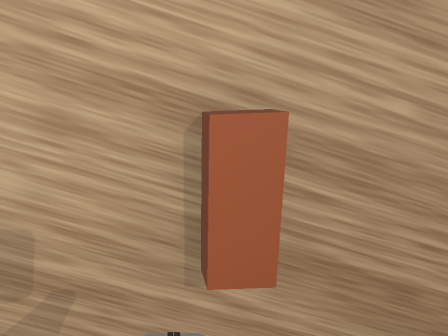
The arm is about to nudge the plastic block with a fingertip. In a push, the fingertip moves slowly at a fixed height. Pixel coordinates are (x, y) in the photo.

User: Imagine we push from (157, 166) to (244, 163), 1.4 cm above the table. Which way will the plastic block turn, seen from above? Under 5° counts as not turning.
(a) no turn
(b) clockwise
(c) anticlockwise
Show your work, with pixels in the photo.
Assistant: In the photo, it goes mostly right.
The center of mass is at (239, 200).
The push's line passes above the center of mass.
Pushing right, above the center of mass, turns it clockwise.
Answer: b
